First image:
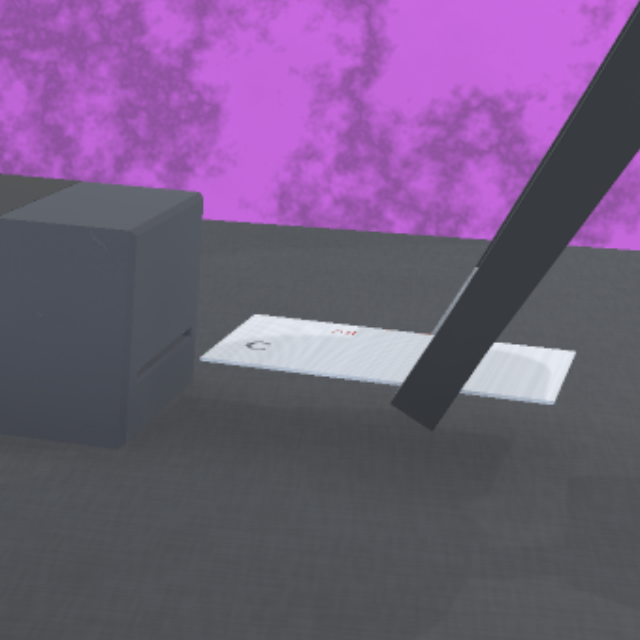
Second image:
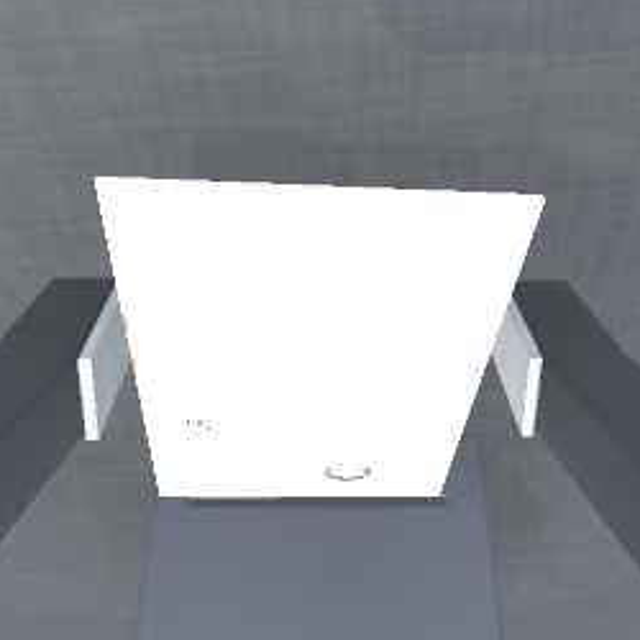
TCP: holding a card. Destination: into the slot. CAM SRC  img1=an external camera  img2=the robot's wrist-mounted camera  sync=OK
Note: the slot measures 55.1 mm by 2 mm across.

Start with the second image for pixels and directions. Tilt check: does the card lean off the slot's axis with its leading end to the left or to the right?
left
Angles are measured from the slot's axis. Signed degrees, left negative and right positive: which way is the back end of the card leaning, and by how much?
+2°
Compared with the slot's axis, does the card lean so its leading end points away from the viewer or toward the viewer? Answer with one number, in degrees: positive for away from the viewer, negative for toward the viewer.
0
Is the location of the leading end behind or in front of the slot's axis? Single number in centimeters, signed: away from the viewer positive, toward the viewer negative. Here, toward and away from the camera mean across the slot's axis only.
-0.57
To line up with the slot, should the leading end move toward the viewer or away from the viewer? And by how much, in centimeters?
away, 0.57 cm
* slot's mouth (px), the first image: [165, 353]
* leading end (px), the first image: [228, 336]
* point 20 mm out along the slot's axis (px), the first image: [240, 362]
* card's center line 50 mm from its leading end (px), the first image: [419, 359]
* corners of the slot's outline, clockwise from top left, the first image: [138, 372], [190, 329], [190, 336], [137, 380]
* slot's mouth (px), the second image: [319, 500]
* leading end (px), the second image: [301, 494]
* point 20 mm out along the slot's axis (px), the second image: [319, 457]
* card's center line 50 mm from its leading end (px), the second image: [313, 352]
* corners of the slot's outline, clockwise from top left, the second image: [190, 496], [445, 495], [446, 504], [189, 505]
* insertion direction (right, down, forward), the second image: [-0.06, 0.64, 0.77]
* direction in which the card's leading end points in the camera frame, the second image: [-0.11, 0.64, 0.76]
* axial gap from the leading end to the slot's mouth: 1.57 cm
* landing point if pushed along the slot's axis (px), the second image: [302, 526]
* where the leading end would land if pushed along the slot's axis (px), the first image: [170, 329]
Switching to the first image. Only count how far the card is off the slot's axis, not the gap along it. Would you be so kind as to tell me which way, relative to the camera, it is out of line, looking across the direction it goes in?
Away from the camera
